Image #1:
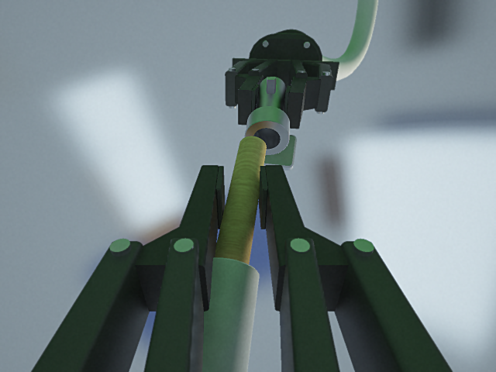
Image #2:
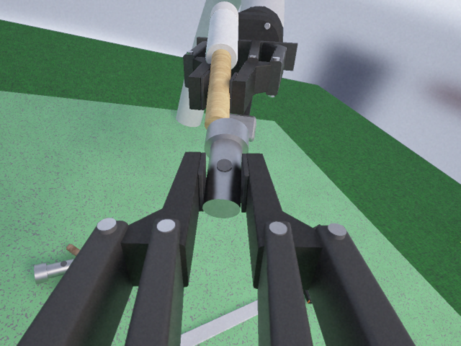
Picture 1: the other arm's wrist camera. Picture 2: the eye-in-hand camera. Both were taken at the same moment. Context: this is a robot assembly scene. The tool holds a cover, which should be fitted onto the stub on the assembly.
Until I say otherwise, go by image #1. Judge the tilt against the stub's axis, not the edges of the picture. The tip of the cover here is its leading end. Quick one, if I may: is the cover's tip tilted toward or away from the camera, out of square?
Toward
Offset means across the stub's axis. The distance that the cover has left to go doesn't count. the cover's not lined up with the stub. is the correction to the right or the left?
to the left
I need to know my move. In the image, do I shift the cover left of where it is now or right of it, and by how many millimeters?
Left of it, 6 mm
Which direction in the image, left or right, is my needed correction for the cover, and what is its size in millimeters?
Left, 6 mm
